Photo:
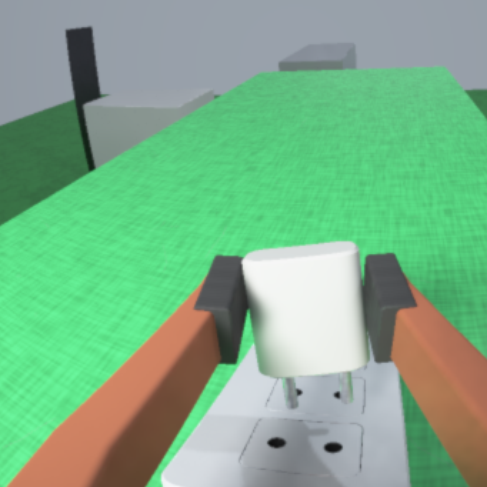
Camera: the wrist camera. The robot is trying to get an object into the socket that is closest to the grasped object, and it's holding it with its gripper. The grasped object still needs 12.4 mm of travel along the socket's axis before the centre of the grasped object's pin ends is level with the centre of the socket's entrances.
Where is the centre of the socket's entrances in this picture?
(304, 445)

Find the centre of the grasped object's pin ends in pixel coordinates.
(320, 404)

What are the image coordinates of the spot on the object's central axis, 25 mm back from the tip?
(312, 347)

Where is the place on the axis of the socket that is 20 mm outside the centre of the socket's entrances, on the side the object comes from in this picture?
(304, 404)

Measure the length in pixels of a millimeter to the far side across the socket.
1.7

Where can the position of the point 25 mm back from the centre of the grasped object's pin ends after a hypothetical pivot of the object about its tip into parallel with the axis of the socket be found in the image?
(320, 348)

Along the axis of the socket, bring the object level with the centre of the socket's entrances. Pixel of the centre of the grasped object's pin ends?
(319, 428)

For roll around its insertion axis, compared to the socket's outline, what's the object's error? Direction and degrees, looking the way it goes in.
Counterclockwise 8.4°

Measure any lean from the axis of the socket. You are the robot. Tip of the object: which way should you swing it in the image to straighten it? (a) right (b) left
b

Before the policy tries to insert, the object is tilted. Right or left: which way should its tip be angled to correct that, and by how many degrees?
Left, 6.3 degrees

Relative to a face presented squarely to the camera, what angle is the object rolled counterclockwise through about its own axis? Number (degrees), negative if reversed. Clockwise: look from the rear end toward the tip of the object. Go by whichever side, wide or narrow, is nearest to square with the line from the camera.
-2.6

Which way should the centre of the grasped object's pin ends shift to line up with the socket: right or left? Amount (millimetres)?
5.1 mm left

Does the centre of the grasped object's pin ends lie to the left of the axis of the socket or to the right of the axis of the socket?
Right

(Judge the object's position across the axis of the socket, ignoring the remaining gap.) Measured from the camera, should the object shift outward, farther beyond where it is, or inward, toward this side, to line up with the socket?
Inward

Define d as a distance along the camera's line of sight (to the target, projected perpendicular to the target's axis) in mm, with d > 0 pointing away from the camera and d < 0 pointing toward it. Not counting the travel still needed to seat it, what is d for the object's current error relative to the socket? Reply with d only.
10.0

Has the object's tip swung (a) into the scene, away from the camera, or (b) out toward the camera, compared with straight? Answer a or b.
b
